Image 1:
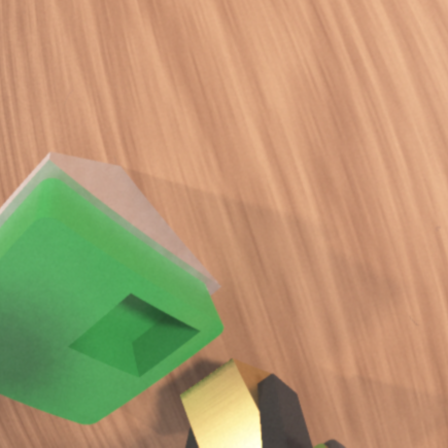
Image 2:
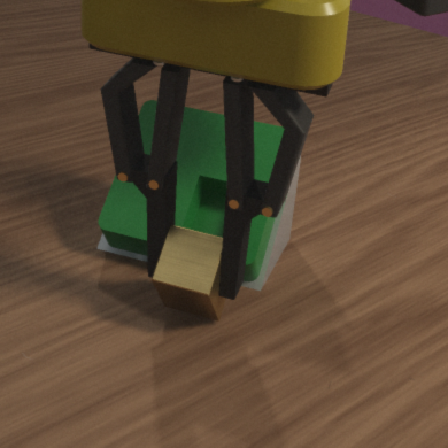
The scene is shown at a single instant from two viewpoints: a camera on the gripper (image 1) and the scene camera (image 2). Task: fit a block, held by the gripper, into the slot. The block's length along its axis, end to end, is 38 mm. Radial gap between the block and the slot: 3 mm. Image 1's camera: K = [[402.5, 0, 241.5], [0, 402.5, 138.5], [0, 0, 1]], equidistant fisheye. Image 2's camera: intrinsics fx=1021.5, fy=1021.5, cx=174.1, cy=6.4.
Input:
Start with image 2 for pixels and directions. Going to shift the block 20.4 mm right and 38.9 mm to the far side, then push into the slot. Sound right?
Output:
No. Tilt the block's tail end 2.0 deg to the far side, pivoting on its leading end. Then make that move, and push it straight in.
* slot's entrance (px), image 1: [135, 340]
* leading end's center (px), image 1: [226, 383]
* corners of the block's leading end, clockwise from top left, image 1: [181, 393], [231, 358], [268, 372], [222, 405]
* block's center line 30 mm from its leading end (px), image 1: [256, 445]
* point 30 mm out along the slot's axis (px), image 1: [152, 413]
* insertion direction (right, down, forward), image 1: [-0.35, -0.38, 0.86]
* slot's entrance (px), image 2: [220, 210]
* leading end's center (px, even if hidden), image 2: [200, 287]
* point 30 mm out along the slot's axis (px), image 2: [214, 184]
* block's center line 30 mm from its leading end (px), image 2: [191, 265]
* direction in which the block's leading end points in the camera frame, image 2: [0.16, 0.56, 0.82]
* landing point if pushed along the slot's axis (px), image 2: [202, 292]
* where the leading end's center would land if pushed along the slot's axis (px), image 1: [220, 370]
